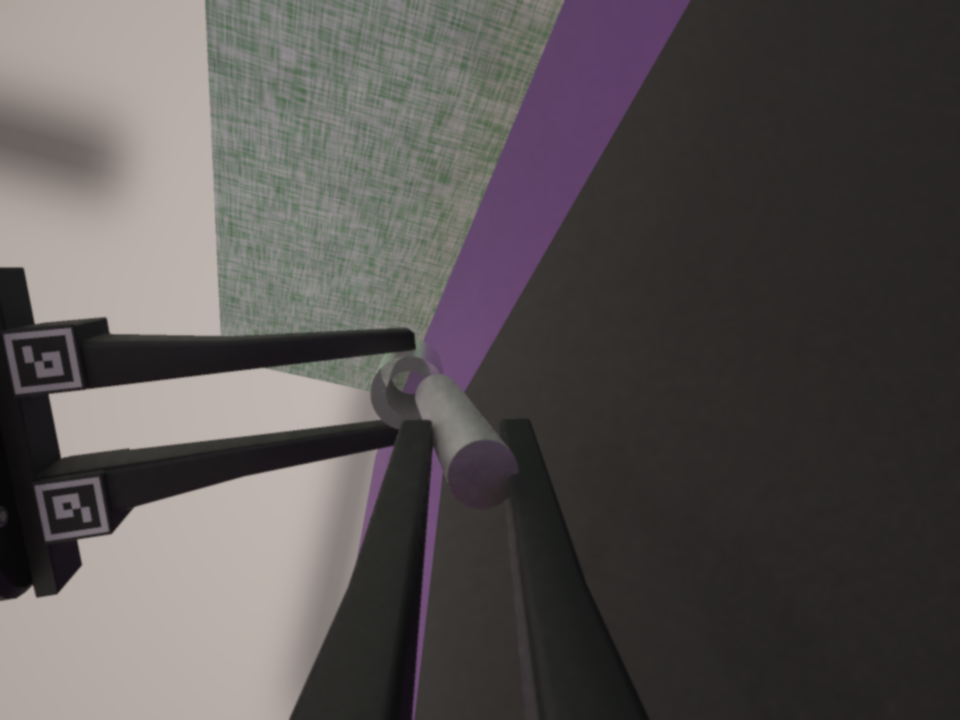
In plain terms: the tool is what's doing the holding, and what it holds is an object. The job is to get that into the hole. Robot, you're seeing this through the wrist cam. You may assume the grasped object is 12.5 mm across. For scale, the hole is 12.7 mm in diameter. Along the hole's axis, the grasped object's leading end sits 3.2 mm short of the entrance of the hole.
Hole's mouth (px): [408, 393]
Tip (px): [438, 396]
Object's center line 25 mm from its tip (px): [450, 417]
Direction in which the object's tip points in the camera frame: [-0.18, -0.14, 0.97]
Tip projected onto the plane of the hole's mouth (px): [437, 394]
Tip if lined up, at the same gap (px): [408, 396]
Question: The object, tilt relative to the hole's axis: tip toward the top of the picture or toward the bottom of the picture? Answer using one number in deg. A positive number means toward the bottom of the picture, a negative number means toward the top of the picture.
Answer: 0
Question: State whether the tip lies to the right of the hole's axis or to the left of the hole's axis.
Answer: Right
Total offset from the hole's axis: 8 mm
